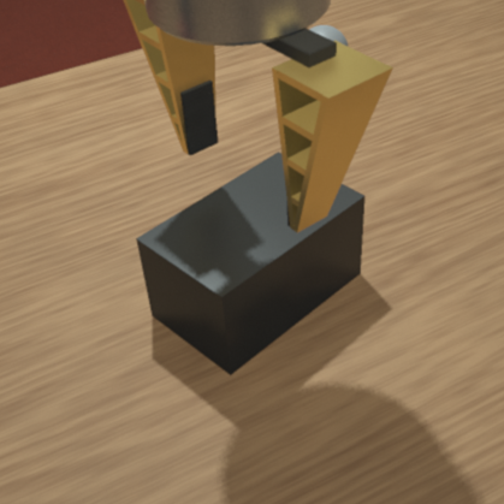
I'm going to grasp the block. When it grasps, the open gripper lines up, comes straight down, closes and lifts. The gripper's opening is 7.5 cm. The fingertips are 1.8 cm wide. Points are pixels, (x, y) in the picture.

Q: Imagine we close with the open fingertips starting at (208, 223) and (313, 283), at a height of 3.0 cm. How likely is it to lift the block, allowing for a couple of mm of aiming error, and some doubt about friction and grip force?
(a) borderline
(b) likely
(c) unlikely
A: b
